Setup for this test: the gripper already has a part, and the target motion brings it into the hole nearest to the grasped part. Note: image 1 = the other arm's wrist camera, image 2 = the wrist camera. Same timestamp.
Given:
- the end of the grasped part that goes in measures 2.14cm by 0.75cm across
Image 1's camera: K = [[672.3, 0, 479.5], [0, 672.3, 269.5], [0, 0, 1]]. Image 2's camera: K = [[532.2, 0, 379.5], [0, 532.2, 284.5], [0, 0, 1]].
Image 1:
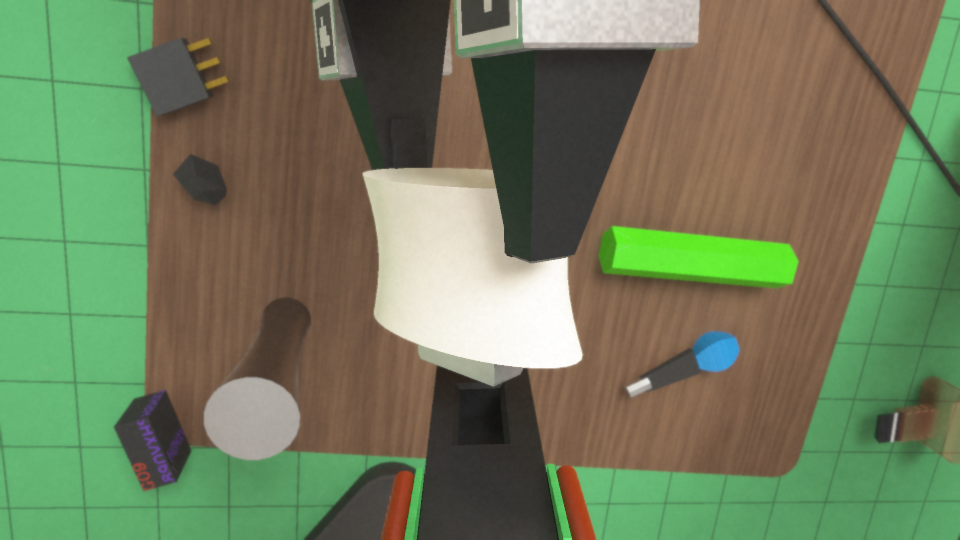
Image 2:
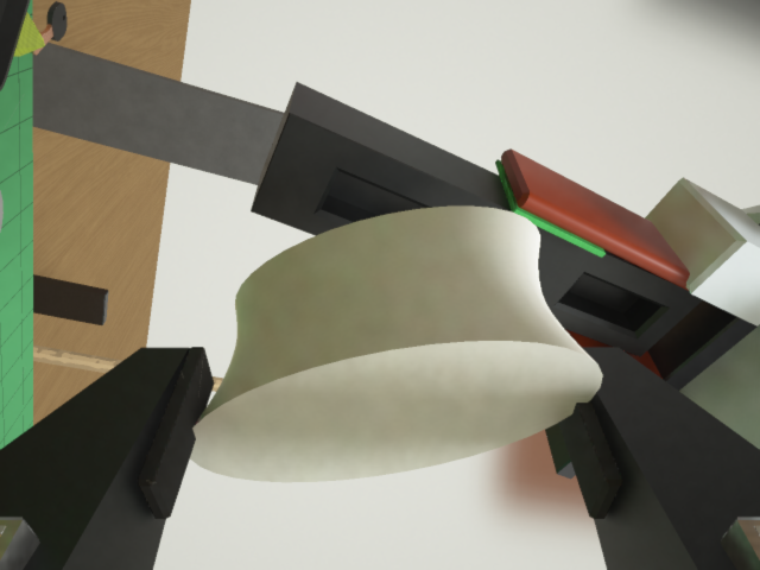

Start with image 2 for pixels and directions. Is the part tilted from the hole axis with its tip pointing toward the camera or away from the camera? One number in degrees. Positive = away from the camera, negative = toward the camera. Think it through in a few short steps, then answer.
If it were straight, the part would be seen about 35° from end-on
It's seen about 34° from end-on
Its rear end leans 35 - 34 = 1° toward the camera, so its tip points away from the camera
Answer: 1
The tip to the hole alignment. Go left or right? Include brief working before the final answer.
Tip at [380, 251], hole at [385, 215]
Gap along the axis ≈ 9.4 mm
Pushed straight in, it lands at [378, 222]
Its miss has a component of 7.3 px left
Scale that way ≈ 5.32 px/mm
Offset = 7.3 / 5.32 = 1.4 mm
Answer: right
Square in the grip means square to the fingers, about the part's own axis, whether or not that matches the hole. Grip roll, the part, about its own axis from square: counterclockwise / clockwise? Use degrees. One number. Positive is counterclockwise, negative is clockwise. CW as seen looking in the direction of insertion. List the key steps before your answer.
Across its tip, its midline runs from [326, 265] to [437, 236]
Square in the fingers, that would run from [322, 251] to [438, 251]
So it's rolled about 18° counterclockwise
Answer: 18
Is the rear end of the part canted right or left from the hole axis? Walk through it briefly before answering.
Tip at [380, 251]
30 mm back along its center line: [381, 379]
If it were straight, that would be at [392, 382]
The difference has a component of 10.5 px left
At about 7.66 px/mm, that's 10.5 / 7.66 = 1.4 mm
Its rear end leans asin(1.4 / 30) = 3° that way, so its tip points right
Answer: left
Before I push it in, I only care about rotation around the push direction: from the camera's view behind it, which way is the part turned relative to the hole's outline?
Counterclockwise
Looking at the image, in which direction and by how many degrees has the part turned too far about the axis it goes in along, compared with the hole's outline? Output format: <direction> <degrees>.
counterclockwise 44
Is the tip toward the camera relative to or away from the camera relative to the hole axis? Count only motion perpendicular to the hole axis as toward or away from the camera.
away
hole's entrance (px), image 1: [480, 410]
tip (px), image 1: [468, 366]
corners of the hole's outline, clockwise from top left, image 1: [459, 385], [499, 383], [504, 440], [457, 442]
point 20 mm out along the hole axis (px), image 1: [476, 315]
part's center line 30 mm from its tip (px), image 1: [461, 212]
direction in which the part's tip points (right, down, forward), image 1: [0.04, 0.97, 0.25]
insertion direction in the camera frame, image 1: [0.03, 0.95, 0.30]
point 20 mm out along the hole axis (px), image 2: [392, 281]
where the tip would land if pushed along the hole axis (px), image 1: [470, 409]
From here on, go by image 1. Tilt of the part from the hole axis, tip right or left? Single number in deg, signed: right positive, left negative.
0
